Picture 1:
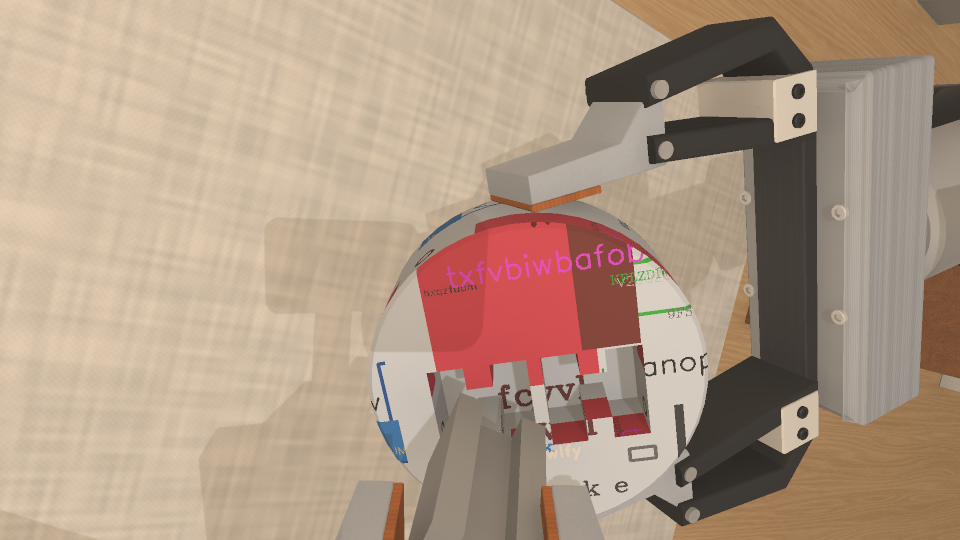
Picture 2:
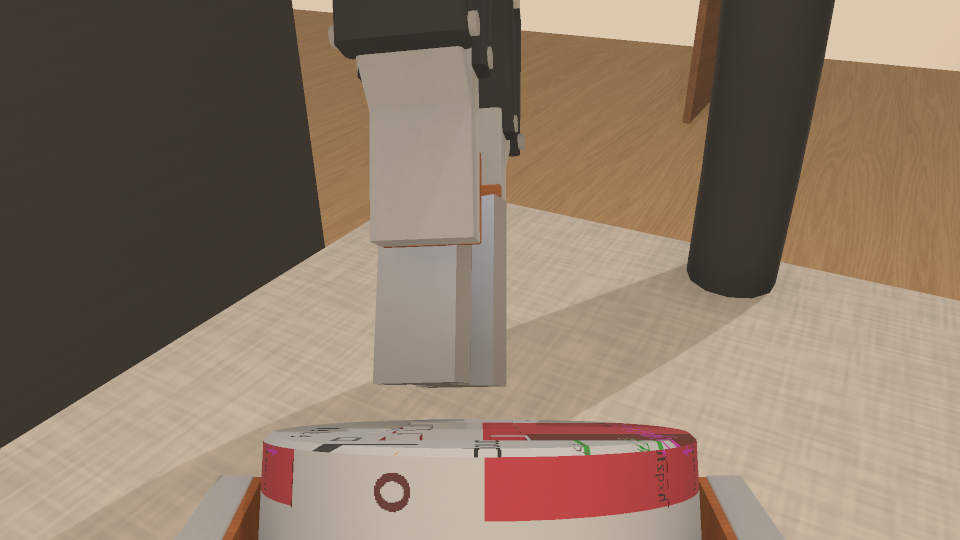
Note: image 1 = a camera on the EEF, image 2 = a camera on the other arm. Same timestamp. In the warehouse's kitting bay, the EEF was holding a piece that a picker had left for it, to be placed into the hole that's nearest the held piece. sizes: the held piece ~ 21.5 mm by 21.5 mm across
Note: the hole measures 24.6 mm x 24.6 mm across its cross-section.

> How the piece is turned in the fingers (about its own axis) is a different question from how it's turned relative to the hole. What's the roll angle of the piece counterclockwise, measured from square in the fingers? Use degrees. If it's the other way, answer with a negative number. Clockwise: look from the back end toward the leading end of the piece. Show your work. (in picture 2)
Across its leading end, its midline runs from (403, 386) to (482, 384)
Square in the fingers, that would run from (395, 385) to (488, 385)
So it's rolled about 21° clockwise
Answer: -21
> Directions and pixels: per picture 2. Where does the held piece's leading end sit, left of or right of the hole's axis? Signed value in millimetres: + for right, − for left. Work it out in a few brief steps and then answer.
Leading end at (441, 385), hole at (460, 425)
Gap along the axis ≈ 8.8 mm
Pushed straight in, it lands at (440, 425)
Its miss has a component of 19.3 px left
Scale that way ≈ 4.5 px/mm
Offset = 19.3 / 4.5 = 4.3 mm
Answer: -4.3
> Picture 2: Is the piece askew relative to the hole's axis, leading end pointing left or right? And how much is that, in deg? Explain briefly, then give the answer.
Leading end at (441, 385)
30 mm back along its center line: (443, 255)
If it were straight, that would be at (442, 253)
The difference has a component of 1.2 px right
At about 4.3 px/mm, that's 1.2 / 4.3 = 0.3 mm
Its back end leans asin(0.3 / 30) = 1° that way, so its leading end points left
Answer: 1° left
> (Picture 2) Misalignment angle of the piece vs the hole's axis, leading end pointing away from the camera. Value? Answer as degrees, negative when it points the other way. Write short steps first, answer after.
If it were straight, the piece would be seen about 90° from end-on
It's seen about 93° from end-on
Its back end leans 93 - 90 = 3° farther from the camera, so its leading end points closer to the camera
Answer: -3
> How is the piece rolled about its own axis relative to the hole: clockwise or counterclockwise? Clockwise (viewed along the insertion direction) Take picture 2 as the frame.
Clockwise
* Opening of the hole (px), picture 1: (483, 410)
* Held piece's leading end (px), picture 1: (485, 445)
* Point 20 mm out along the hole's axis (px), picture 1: (481, 457)
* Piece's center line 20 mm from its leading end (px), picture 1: (478, 499)
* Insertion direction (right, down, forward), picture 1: [0.03, -0.33, 0.94]
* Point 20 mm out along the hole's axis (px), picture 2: (460, 335)
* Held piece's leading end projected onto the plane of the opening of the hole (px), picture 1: (486, 425)
